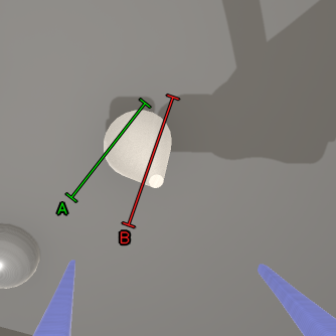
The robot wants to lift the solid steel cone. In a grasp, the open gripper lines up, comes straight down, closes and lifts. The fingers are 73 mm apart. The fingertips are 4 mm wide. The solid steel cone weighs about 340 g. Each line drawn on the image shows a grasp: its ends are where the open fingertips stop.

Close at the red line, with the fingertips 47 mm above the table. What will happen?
It's held firmly, and lifts cleanly.
